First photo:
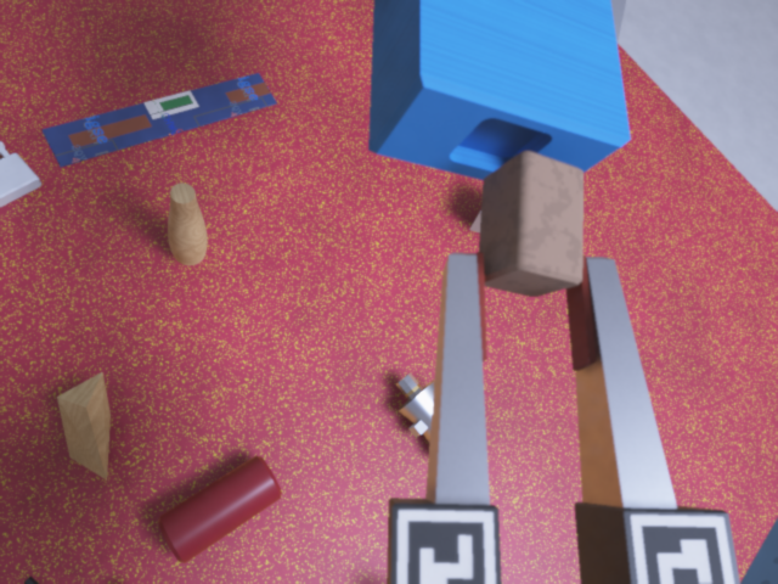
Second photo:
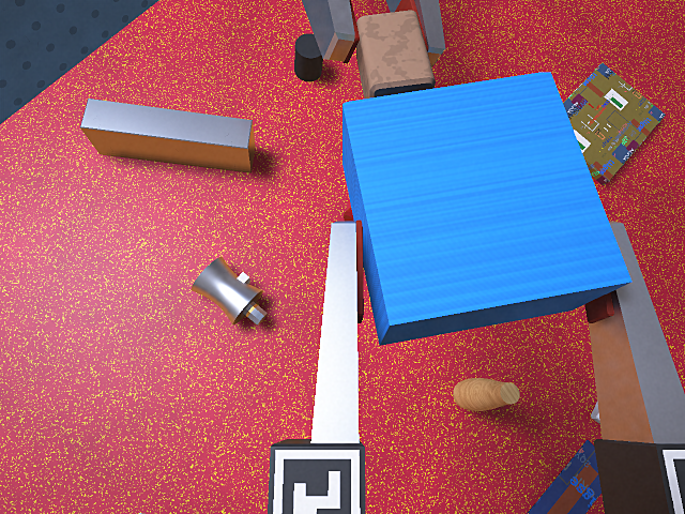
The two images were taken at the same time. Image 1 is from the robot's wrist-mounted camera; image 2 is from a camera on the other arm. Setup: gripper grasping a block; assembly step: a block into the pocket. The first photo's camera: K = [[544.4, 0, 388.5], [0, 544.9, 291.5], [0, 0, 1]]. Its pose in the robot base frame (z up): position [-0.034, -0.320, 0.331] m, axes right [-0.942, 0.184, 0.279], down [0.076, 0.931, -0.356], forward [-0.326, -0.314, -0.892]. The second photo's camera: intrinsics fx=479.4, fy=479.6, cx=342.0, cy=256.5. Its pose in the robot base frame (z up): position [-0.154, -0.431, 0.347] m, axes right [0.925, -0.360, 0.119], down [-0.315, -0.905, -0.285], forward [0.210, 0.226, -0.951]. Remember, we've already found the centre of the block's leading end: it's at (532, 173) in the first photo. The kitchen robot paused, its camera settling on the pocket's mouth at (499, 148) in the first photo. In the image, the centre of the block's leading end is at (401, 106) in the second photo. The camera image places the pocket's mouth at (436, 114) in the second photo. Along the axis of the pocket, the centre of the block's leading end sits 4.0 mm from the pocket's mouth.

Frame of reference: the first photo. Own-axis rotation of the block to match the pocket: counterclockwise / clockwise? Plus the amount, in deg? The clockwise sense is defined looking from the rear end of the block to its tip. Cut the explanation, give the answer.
Counterclockwise, 1 degree

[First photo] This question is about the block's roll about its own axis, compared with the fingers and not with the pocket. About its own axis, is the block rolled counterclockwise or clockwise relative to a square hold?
Clockwise

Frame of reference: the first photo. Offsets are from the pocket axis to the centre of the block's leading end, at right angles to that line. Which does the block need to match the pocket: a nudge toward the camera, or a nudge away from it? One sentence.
It needs a nudge toward the camera.

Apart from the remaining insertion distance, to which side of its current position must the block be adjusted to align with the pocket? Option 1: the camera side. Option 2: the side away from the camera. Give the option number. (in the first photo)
1

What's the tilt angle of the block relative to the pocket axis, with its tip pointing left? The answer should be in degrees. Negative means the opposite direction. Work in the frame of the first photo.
-6

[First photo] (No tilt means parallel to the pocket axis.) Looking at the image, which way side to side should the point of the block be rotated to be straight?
Left

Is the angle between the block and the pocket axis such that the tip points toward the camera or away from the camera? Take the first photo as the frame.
Toward

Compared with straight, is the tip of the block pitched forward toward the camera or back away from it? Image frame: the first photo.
The tip is pitched forward toward the camera.

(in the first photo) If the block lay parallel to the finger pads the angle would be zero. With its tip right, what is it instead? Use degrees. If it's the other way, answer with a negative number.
5
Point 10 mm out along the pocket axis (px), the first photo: (501, 190)
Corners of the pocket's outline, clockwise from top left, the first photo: (486, 115), (557, 136), (510, 175), (445, 159)
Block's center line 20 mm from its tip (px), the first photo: (528, 262)
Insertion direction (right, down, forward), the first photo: [0.02, -0.95, 0.32]
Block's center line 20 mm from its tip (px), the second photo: (388, 48)
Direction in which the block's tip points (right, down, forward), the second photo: [0.13, 0.90, -0.41]
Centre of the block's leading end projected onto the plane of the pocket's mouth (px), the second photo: (404, 119)
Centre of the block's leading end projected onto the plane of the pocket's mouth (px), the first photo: (530, 157)
